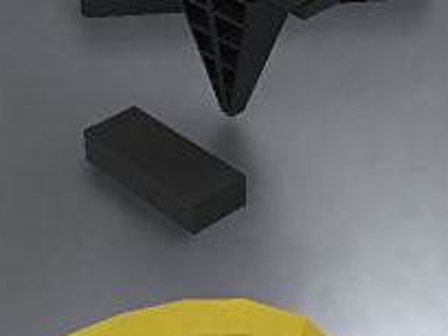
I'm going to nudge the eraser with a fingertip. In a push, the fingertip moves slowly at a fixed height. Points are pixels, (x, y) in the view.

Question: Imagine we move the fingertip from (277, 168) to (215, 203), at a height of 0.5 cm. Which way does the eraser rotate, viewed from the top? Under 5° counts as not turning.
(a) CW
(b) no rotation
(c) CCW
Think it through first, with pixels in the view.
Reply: In the view, it goes mostly left.
The center of mass is at (162, 167).
The push's line passes below the center of mass.
Pushing left, below the center of mass, turns it clockwise.
Answer: a
